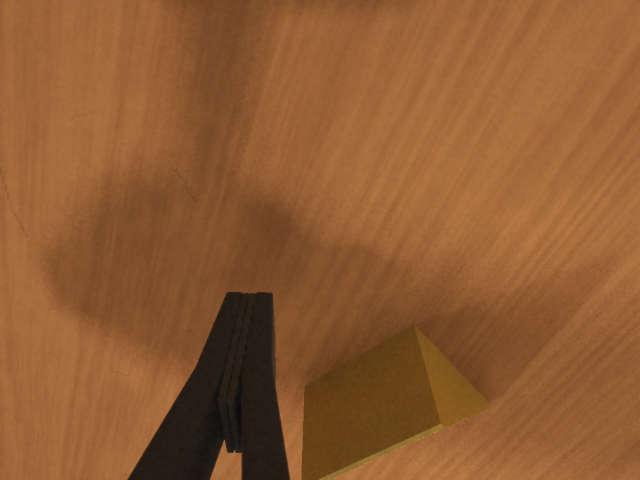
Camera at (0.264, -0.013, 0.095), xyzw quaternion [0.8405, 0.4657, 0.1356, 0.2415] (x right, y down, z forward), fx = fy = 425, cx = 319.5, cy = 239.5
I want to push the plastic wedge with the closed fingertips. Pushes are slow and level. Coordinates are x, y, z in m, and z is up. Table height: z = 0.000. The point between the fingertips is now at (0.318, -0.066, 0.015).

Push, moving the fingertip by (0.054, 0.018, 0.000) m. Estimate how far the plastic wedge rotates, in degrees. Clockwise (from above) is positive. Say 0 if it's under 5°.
33
